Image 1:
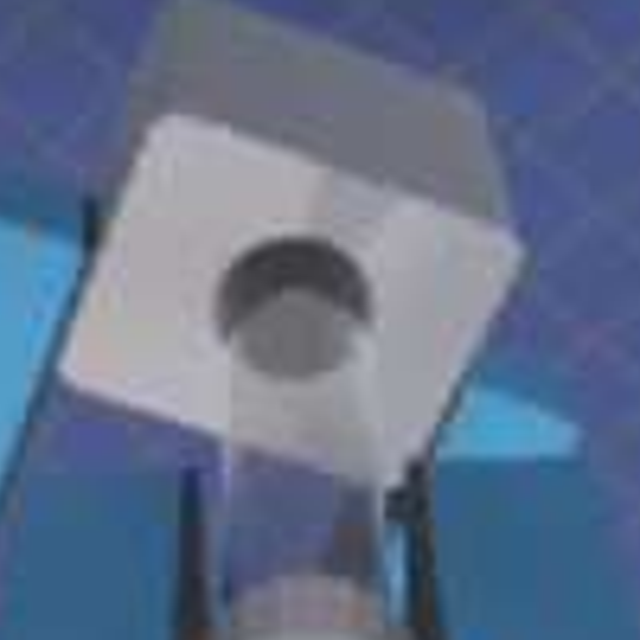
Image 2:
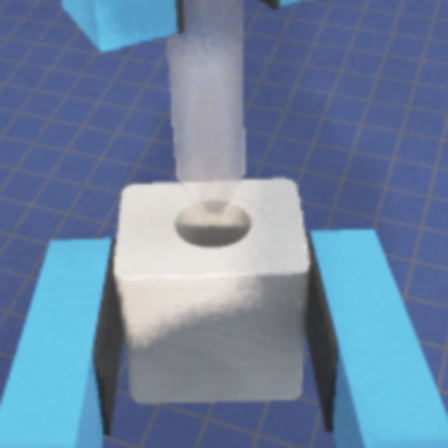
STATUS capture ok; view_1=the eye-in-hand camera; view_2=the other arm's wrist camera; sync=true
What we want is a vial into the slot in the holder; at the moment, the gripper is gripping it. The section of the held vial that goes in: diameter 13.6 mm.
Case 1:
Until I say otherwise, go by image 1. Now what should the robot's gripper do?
It's lined up and straight, so guide it straight in.
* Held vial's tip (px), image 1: (295, 303)
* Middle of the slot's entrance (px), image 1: (292, 309)
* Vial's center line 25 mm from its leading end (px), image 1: (299, 425)
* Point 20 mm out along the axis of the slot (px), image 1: (297, 405)
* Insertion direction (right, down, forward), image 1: [0.05, -0.53, 0.85]
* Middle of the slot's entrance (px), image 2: (212, 223)
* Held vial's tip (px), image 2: (212, 220)
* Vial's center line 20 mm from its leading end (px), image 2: (208, 140)
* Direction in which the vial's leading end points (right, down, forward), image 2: [0.08, 0.77, 0.63]
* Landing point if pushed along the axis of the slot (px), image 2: (212, 220)
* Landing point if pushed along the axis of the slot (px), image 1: (295, 302)
